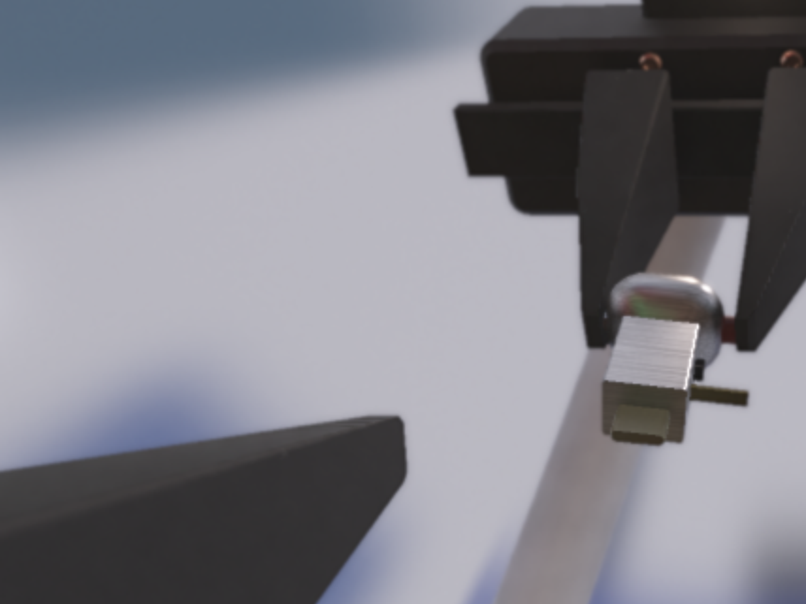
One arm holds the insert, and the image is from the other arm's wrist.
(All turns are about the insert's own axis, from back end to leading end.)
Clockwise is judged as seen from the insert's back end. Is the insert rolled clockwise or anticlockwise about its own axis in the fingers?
anticlockwise
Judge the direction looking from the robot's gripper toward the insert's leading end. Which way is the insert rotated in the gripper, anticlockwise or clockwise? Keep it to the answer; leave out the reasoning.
anticlockwise
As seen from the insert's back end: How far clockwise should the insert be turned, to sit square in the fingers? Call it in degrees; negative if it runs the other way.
+7
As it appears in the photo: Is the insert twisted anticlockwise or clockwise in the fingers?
clockwise
